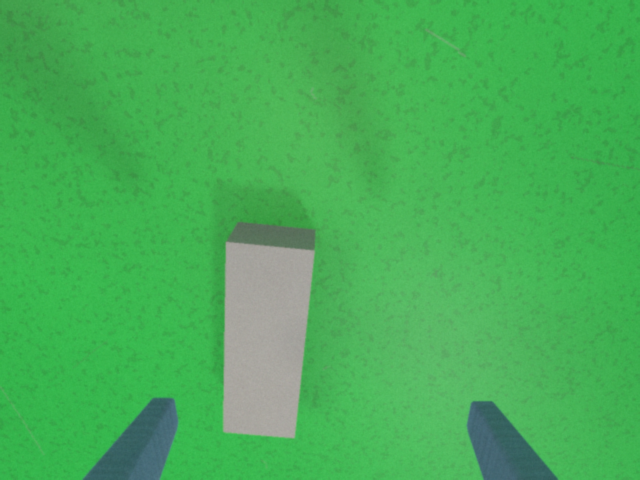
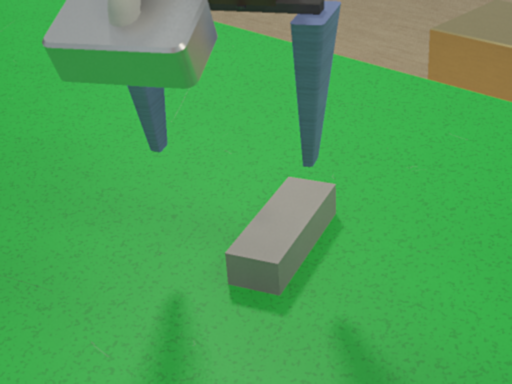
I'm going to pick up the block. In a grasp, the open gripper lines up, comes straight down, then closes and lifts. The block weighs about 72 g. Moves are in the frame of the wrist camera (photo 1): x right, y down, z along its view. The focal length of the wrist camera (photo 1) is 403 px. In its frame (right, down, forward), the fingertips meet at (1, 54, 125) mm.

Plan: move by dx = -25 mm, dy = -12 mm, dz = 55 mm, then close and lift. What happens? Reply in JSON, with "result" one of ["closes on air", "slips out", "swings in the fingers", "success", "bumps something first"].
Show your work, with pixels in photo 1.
Open fingertips: (163, 331) and (366, 333)
Their height above the table: 16 mm
Way in: clear.
The fingers overlap it by 7 mm from their tips.
Width at the pads: 35 mm
Once gripped, the pads press on it about 5° from head-on.
Weight: about 72 g
Center of mass: (267, 335), 5 mm horizontally from the middle of where it's gripped
The pads can hold that.
Answer: {"result": "success"}
